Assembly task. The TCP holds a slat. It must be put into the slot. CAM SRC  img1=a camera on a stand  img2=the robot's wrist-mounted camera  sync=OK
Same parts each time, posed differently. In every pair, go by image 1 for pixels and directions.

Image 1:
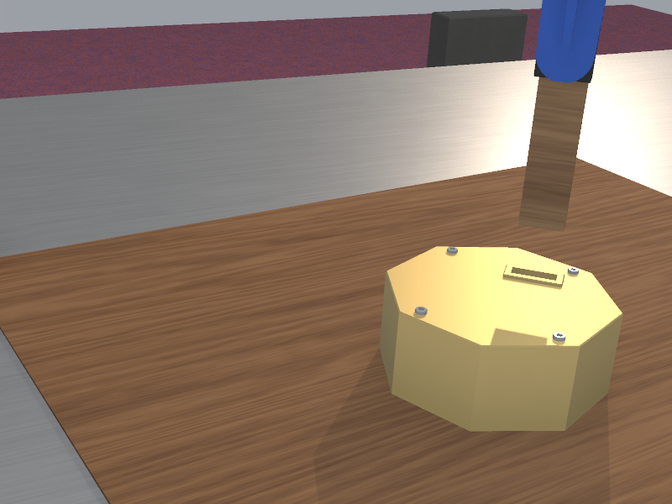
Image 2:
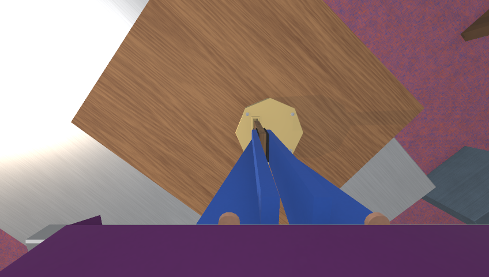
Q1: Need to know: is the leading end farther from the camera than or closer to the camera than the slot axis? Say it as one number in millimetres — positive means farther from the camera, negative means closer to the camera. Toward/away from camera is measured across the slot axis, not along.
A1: 0.0

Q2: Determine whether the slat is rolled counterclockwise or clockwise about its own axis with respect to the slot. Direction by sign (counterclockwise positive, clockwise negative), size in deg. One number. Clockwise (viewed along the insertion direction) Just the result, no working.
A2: 0

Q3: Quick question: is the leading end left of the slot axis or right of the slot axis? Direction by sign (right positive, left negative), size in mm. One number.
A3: 0.0

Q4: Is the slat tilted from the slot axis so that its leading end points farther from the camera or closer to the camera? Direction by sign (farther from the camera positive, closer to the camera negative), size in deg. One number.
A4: 0
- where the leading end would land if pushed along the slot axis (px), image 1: [534, 273]

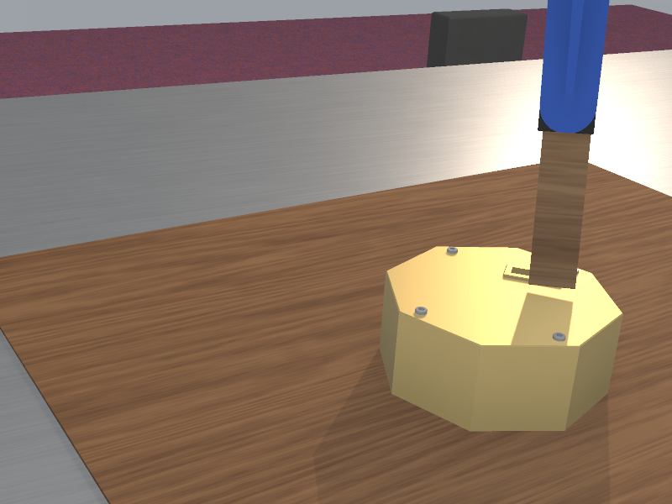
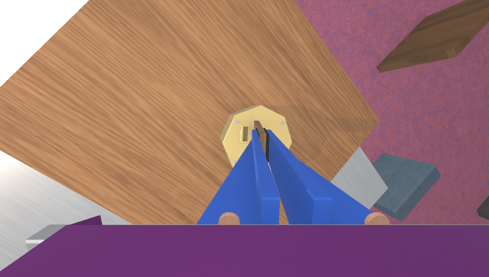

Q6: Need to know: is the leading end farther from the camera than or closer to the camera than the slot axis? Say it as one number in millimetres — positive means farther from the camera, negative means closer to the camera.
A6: -14.3

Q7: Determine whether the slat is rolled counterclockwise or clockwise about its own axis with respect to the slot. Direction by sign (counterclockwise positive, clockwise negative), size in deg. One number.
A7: 3

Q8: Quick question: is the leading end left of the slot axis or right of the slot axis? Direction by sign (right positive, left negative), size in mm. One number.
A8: 8.0

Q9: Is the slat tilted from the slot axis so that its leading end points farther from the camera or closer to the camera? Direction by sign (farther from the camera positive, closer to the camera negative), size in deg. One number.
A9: -15
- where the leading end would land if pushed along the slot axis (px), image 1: [551, 290]

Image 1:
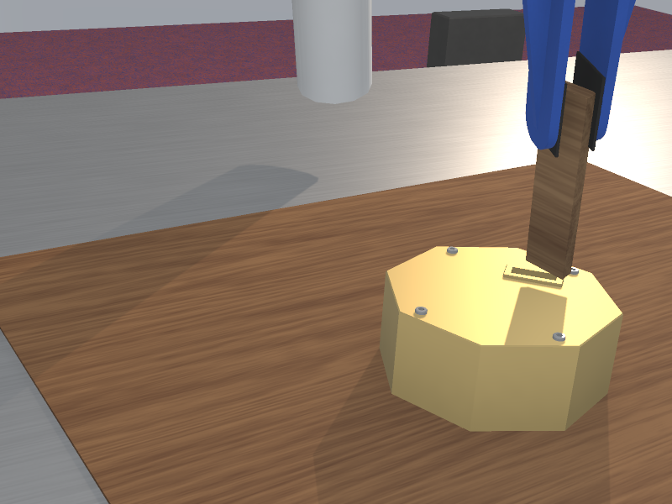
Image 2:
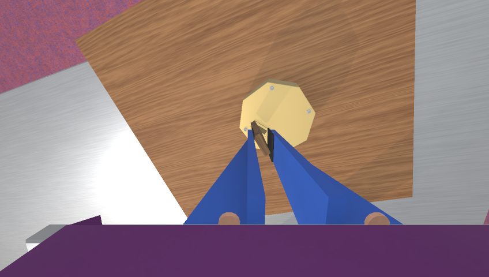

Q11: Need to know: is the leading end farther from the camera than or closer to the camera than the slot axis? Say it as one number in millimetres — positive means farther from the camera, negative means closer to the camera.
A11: -0.8

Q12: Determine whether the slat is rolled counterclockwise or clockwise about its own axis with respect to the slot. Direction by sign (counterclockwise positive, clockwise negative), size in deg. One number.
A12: -28

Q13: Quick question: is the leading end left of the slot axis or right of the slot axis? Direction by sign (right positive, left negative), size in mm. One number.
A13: 5.3

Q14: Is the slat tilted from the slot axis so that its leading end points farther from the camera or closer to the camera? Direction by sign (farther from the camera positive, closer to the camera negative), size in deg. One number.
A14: 15
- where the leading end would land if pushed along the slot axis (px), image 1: [546, 276]
